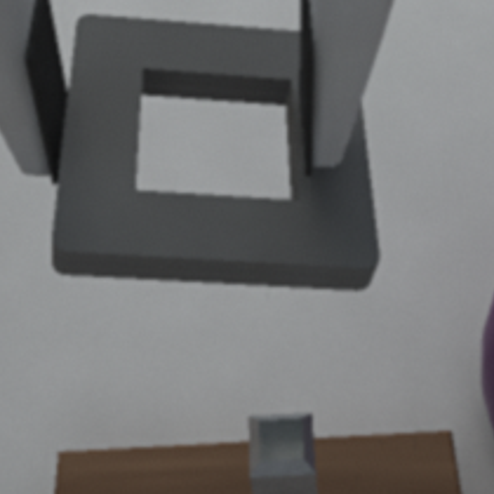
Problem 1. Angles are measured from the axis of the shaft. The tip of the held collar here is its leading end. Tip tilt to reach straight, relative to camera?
2° toward the camera.
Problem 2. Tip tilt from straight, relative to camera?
2° away from the camera.
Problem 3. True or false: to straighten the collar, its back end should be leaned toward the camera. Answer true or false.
false
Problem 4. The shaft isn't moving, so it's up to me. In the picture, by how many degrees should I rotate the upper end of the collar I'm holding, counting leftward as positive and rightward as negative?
11°
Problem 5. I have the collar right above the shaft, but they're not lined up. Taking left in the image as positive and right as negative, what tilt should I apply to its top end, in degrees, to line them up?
11°
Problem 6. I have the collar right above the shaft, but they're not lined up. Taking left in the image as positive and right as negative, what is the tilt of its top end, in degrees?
-11°
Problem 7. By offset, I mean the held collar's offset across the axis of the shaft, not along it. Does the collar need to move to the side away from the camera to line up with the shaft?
No
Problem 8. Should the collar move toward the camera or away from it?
toward
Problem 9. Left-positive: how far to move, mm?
-2.9 mm
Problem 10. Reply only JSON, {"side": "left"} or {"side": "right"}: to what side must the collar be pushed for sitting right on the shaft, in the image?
{"side": "right"}
